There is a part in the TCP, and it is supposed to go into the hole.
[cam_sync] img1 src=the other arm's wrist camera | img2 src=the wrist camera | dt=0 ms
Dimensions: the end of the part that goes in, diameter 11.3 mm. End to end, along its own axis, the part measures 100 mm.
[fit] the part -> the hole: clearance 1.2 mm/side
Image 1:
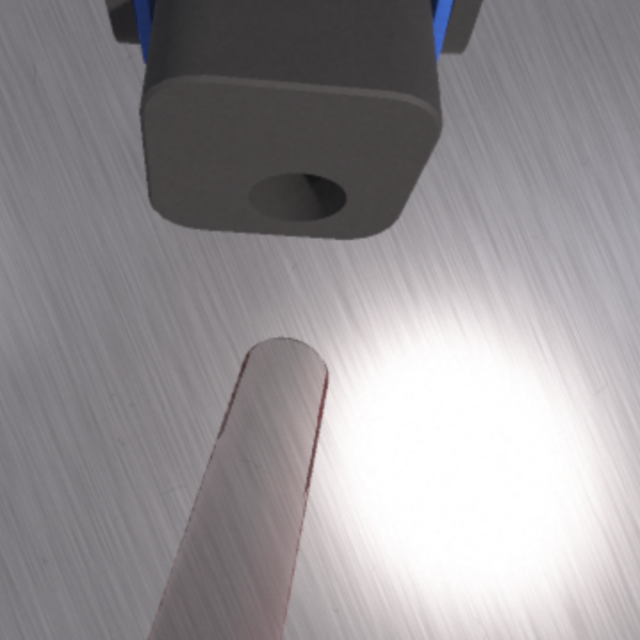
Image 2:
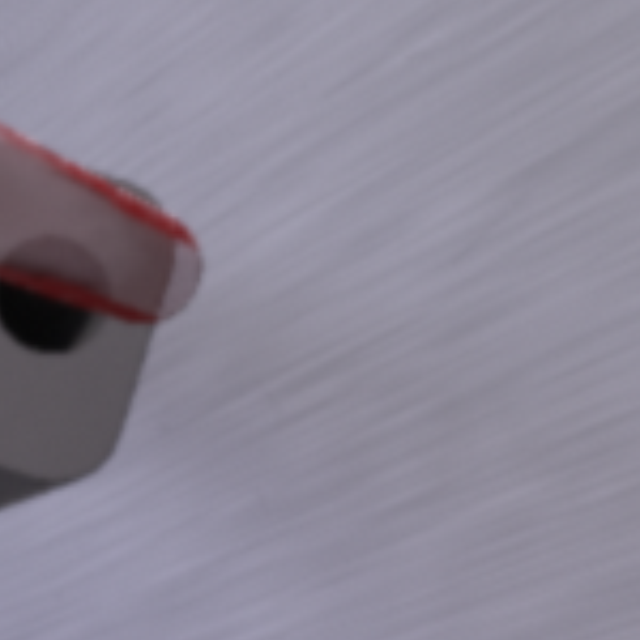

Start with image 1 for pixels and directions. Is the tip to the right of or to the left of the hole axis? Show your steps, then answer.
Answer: Tip at [286, 368], hole at [297, 198]
Gap along the axis ≈ 22.7 mm
Pushed straight in, it lands at [290, 214]
Its miss has a component of 6.6 px left
Scale that way ≈ 7.06 px/mm
Offset = 6.6 / 7.06 = 0.9 mm
Final answer: left
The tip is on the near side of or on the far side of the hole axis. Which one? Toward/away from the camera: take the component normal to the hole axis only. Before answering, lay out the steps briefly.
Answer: Image 1: tip at [286, 368], hole at [297, 198]
Image 2: tip at [148, 269], hole at [51, 295]
Let g be the gap along the axis, d the offset away from image 1's camera, and s the offset to the right in image 1
s ≈ -0.9 mm
In image 1 it looks 22.1 mm out along the axis: 0.87 g + 0.49 d = 22.1
In image 2 it looks 4.4 mm across the axis (down is positive): 0.79 d - 0.61 s = 4.4
Solving: g = 22.7 mm, d = 4.9 mm
Final answer: far side
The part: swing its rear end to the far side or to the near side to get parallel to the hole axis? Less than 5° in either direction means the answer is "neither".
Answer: far side
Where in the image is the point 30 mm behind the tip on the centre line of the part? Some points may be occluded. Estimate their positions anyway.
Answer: [232, 577]
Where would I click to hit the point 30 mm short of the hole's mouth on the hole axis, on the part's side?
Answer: [293, 417]
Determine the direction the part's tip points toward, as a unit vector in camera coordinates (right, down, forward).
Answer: [0.16, -0.45, 0.88]
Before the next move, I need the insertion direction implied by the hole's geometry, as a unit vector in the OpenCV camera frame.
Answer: [0.02, -0.87, 0.50]
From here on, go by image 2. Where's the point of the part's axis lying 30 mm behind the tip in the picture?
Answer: [37, 220]
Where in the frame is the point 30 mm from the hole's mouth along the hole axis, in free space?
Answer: [122, 234]
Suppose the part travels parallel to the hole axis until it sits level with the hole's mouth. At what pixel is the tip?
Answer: [91, 312]
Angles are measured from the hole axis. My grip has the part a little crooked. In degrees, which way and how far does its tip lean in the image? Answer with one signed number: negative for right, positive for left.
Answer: -34°
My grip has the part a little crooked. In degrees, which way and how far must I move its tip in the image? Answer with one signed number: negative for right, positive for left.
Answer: 34°
